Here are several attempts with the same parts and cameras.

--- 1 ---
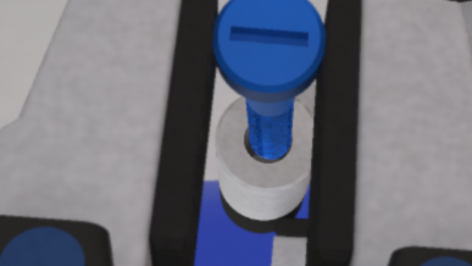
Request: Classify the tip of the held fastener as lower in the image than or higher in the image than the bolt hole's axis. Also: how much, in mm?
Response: Lower, 2.9 mm

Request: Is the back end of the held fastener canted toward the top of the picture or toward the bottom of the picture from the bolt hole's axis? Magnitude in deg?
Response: 0 deg

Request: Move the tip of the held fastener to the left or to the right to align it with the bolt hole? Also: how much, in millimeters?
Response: 0.0 mm
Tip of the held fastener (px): (270, 139)

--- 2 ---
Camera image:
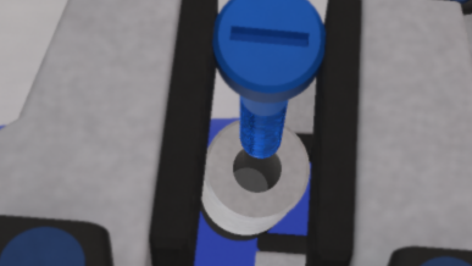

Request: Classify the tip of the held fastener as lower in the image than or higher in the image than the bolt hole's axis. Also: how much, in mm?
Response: Higher, 1.0 mm

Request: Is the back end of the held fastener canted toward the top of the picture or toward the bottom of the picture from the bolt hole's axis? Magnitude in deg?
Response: Up, 4 deg

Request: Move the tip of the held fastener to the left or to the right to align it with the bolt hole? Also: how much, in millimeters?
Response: Right, 0.6 mm
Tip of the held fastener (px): (260, 138)

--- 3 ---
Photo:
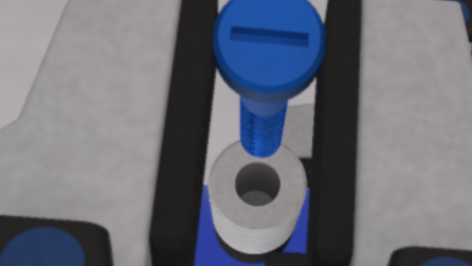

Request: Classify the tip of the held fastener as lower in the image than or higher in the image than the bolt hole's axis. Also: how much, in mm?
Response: Higher, 0.3 mm

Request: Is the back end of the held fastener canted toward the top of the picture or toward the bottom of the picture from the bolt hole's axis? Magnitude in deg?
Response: 0 deg

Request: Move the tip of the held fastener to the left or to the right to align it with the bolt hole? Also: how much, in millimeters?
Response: Right, 0.1 mm
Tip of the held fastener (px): (260, 138)

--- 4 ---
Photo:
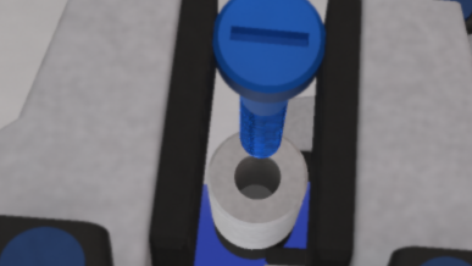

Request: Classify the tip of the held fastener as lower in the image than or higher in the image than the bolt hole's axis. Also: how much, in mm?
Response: 0.0 mm

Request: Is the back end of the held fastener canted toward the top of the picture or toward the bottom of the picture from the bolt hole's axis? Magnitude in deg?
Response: 0 deg

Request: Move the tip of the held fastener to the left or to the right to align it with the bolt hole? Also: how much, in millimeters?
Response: 0.0 mm
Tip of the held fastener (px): (260, 138)

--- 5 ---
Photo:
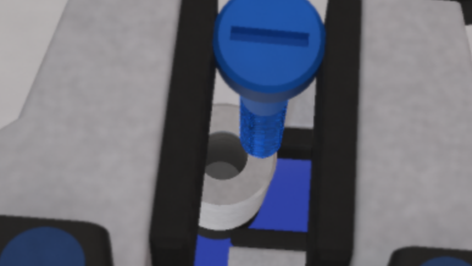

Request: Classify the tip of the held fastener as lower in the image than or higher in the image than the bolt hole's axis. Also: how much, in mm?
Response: Lower, 0.3 mm

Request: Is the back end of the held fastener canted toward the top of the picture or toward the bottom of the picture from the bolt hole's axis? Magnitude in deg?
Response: Up, 2 deg

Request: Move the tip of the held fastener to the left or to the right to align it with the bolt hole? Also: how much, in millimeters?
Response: Left, 3.4 mm
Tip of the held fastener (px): (260, 138)

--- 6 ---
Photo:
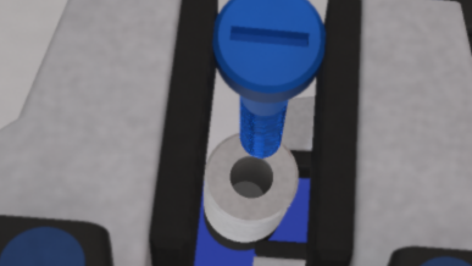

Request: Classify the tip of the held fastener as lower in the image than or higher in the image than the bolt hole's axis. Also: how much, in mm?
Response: Lower, 1.0 mm

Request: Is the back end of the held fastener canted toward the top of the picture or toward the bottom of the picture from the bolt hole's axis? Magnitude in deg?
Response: Up, 1 deg

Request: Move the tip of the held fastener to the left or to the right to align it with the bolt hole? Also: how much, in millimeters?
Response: Right, 0.4 mm
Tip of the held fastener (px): (260, 138)

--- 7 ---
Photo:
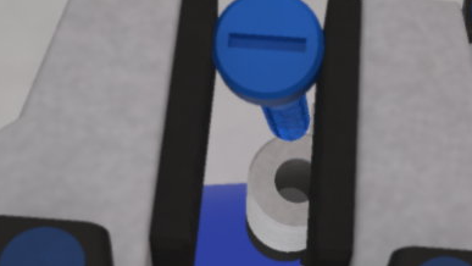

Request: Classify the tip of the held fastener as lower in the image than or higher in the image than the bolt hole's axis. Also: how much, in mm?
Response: Higher, 1.9 mm

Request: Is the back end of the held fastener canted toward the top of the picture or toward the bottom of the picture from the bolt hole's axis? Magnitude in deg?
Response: Down, 4 deg

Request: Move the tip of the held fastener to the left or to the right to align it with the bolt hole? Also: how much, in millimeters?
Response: Right, 1.9 mm
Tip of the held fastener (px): (289, 121)

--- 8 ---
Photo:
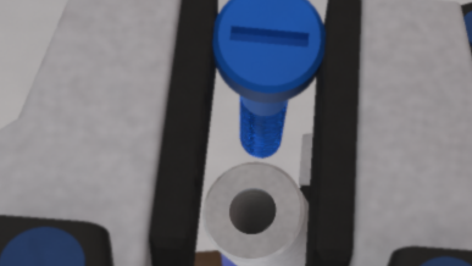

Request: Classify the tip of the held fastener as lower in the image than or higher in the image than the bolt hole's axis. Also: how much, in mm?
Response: Higher, 3.2 mm

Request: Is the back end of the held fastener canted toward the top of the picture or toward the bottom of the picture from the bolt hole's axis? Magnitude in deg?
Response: Down, 3 deg

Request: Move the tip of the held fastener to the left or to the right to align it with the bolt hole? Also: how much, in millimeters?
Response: Left, 3.9 mm
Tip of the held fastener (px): (260, 138)
